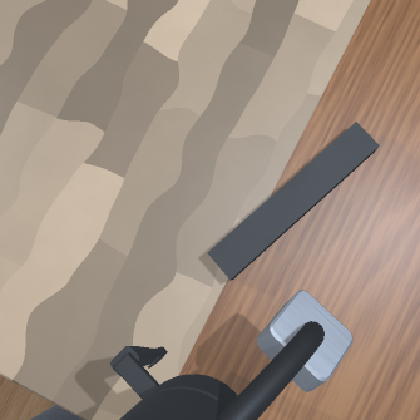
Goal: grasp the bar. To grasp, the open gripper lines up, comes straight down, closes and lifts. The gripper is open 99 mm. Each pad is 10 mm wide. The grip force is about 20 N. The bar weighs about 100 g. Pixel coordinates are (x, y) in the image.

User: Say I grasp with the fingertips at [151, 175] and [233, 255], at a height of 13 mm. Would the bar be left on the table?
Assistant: Yes
